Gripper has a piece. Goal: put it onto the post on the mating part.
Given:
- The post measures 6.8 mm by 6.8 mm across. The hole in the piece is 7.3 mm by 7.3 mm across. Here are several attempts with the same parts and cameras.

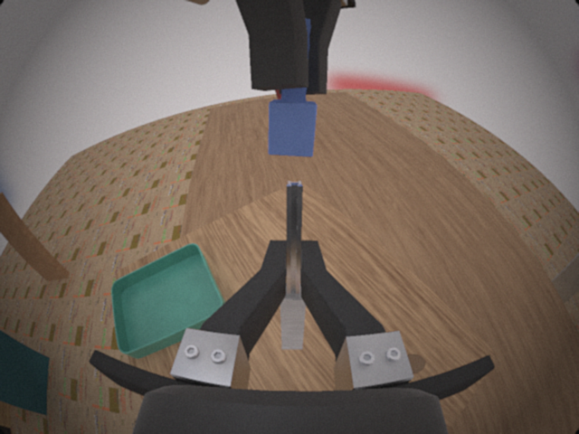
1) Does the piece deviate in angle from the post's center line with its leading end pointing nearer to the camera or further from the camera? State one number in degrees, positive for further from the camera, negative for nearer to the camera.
+10
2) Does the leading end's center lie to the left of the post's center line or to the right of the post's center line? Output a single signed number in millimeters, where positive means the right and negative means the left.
-1.4
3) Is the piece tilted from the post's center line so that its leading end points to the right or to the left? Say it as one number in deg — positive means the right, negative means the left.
-3
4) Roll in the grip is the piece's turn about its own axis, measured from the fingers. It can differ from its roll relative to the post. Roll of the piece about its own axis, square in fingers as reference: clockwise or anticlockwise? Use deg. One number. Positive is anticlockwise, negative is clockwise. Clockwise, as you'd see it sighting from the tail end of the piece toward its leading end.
+28
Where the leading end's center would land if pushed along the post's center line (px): x=291, y=182
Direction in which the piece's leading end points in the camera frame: [-0.04, 0.83, 0.56]

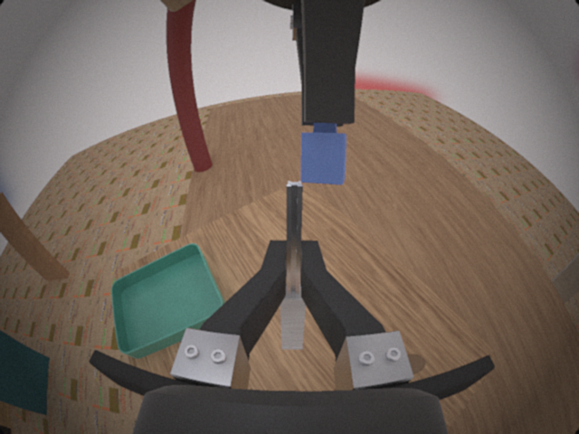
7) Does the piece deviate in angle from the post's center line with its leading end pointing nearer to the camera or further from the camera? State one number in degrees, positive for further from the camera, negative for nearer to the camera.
-5
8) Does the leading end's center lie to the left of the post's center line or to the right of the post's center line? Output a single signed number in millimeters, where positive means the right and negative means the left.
+12.4
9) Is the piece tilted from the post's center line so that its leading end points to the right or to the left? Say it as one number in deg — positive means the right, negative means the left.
+1
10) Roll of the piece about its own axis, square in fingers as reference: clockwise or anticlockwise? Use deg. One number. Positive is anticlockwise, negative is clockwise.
-17
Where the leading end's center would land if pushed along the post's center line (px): x=324, y=182
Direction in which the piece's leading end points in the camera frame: [0.00, 0.95, 0.32]

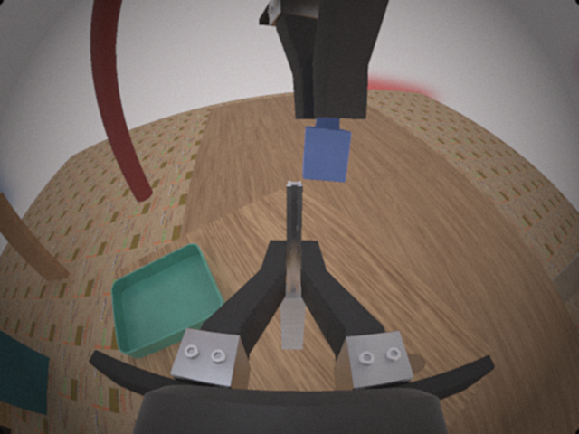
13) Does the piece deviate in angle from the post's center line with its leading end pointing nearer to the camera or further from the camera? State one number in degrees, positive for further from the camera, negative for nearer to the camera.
+2
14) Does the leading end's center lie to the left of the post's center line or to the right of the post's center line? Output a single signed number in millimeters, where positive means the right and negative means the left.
+11.6
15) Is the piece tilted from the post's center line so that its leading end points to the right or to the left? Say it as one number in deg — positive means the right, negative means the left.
-3
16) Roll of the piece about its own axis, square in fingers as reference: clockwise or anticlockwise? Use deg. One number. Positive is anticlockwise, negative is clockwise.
-24
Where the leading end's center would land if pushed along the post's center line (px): x=322, y=182
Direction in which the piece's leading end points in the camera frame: [-0.05, 0.90, 0.44]
